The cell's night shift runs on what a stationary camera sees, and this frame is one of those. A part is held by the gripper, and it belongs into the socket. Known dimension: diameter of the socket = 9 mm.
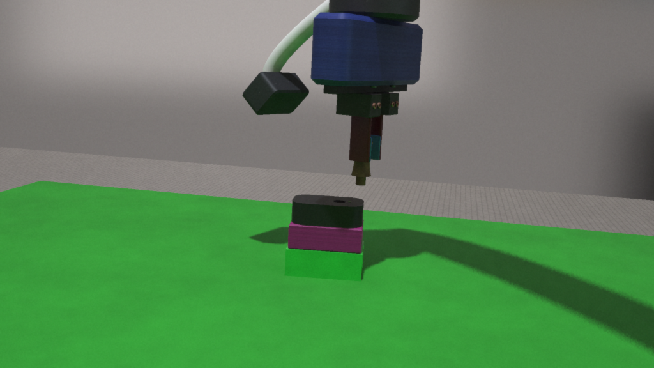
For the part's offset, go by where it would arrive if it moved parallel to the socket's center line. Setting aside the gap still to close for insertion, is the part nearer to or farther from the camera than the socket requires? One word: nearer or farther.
farther
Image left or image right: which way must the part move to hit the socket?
Image left
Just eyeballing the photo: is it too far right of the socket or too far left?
It's too far right.
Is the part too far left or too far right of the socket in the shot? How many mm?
Right, 15.6 mm
